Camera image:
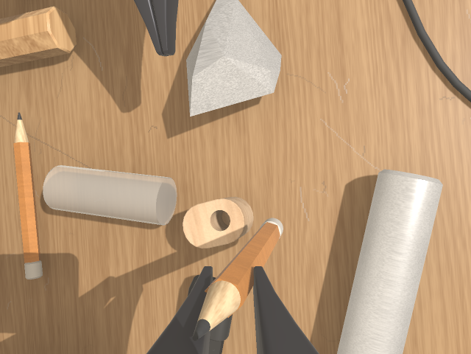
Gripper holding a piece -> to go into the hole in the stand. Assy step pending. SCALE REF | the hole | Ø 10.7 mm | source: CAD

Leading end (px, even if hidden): (273, 227)
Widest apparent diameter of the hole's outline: 21 px
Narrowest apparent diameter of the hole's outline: 20 px
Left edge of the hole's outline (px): (210, 220)
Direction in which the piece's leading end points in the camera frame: [0.22, -0.07, 0.97]
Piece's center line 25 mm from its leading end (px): (264, 240)
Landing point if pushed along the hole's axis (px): (276, 225)
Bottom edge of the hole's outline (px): (220, 231)
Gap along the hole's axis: 10.2 mm
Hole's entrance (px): (220, 220)
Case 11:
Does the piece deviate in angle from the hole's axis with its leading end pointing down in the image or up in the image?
Up
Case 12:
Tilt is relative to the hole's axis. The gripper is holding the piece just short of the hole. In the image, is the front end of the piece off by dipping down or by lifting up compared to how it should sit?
up
